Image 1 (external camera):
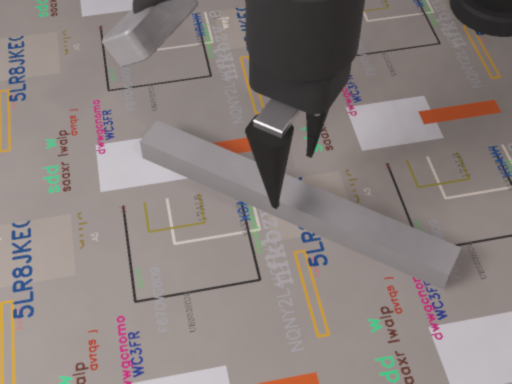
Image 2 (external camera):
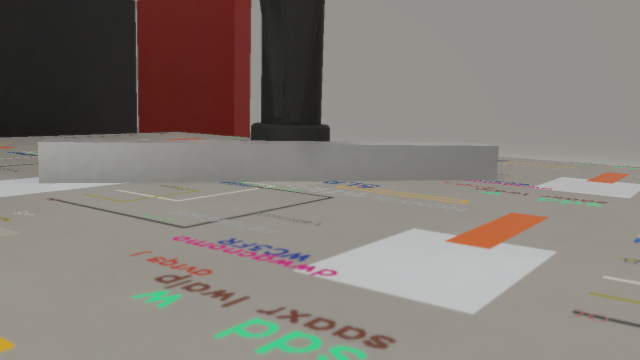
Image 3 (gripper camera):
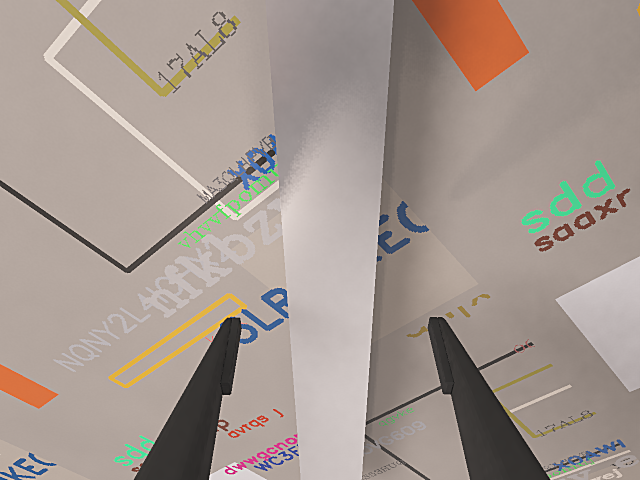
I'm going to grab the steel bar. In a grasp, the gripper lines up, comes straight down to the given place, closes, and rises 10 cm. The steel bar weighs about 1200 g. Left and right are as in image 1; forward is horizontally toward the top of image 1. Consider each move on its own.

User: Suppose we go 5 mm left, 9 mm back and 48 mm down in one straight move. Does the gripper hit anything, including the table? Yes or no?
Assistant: Yes

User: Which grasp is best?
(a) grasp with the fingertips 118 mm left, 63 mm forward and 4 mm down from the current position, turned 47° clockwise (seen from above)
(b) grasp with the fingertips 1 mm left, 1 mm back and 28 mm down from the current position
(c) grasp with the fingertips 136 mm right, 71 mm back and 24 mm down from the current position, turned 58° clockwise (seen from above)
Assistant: (b)
